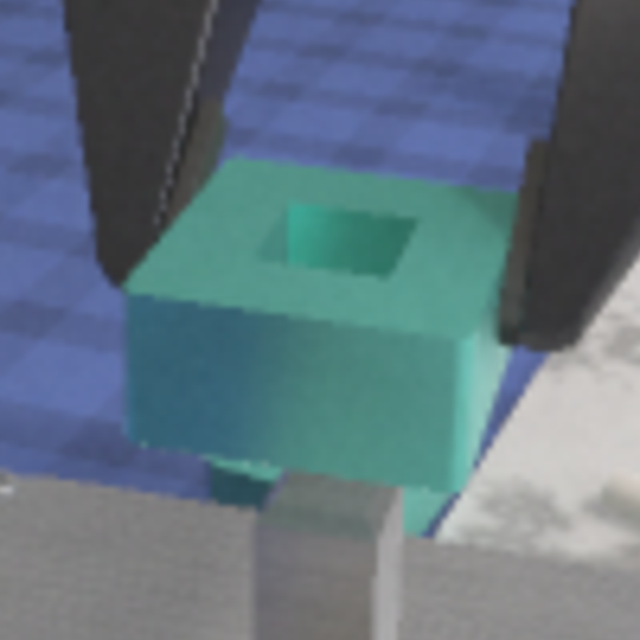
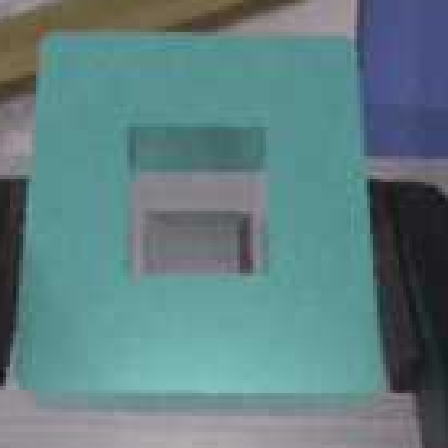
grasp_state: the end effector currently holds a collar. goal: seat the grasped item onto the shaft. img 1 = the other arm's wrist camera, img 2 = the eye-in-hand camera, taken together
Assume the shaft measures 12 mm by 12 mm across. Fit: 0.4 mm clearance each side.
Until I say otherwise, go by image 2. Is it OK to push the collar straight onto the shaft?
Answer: Yes. It's lined up and straight, so push it straight on.

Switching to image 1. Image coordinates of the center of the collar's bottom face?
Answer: [333, 383]

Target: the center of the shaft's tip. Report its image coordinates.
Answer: [331, 483]

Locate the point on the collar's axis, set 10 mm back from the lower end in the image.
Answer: [336, 289]

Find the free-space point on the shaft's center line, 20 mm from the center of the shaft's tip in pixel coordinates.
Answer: [336, 300]

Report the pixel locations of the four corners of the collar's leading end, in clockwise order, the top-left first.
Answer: [228, 289], [517, 330], [463, 499], [121, 445]

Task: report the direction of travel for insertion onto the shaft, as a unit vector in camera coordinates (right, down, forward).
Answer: [-0.04, 0.94, 0.35]

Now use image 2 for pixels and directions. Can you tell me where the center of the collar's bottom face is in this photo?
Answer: [197, 237]

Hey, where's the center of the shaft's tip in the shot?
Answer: [197, 266]

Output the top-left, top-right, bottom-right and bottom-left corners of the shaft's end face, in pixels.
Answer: [157, 222], [238, 223], [239, 312], [155, 311]

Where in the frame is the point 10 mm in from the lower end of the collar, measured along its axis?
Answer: [197, 212]

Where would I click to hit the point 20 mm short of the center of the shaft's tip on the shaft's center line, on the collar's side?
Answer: [198, 219]

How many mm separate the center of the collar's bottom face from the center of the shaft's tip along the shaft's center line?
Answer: 11 mm

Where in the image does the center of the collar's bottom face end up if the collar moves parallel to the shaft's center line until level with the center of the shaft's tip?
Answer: [197, 263]

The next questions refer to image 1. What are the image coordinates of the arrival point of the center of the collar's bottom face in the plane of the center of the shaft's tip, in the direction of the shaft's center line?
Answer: [331, 485]

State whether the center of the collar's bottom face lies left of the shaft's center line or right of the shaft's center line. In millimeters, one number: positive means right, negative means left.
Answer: 0
